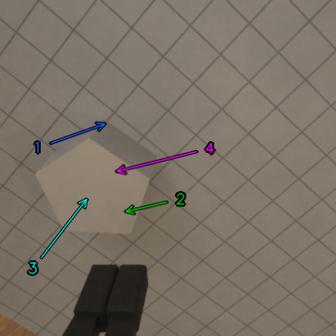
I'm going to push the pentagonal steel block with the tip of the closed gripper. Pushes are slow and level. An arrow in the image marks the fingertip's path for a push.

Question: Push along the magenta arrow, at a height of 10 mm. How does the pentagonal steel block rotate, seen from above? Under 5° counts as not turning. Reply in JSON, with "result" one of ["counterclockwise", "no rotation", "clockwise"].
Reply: {"result": "no rotation"}
